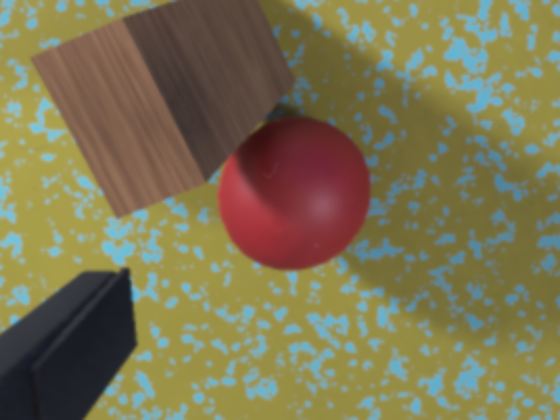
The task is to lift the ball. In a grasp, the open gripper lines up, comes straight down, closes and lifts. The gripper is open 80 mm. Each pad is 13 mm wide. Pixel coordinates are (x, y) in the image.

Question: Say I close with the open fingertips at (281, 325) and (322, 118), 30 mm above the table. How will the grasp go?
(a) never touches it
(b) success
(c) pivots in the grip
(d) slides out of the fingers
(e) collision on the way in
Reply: b
